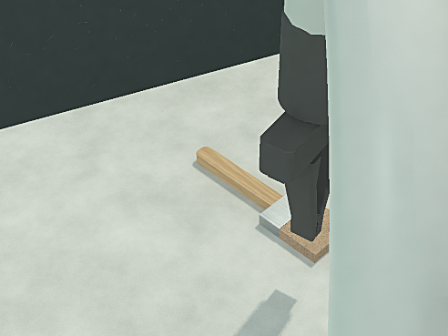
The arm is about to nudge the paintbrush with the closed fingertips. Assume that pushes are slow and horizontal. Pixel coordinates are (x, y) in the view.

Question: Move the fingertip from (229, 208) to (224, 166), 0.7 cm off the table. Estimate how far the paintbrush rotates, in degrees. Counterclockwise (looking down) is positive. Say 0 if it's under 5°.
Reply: -11
